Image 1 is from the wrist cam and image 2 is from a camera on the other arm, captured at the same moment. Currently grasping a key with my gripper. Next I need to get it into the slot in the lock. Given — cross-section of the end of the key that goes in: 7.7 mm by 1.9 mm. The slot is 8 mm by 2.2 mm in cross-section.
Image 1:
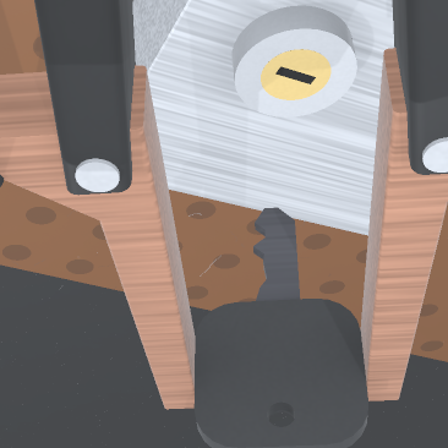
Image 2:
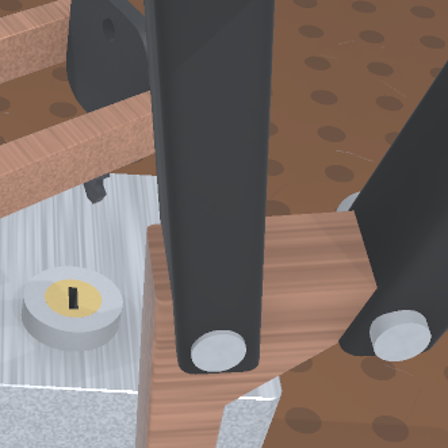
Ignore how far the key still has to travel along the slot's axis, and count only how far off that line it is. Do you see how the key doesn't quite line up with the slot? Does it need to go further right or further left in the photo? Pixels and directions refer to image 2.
It needs to go further left.

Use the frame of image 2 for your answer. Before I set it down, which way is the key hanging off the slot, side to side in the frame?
Right

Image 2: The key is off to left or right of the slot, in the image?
Right

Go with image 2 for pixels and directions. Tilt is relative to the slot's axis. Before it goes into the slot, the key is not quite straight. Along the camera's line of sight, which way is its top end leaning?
Toward the camera

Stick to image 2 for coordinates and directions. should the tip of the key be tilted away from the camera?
no

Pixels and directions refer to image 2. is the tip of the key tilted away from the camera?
yes

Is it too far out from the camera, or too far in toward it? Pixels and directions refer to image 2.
Too far in toward the camera, 9.9 mm.

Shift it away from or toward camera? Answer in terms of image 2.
Away

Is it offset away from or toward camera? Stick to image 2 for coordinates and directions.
Toward

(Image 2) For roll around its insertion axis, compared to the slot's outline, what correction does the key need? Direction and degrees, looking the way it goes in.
Clockwise 31°

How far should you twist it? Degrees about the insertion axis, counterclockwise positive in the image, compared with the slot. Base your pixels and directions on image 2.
-31

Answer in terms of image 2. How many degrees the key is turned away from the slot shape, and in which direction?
31° counterclockwise
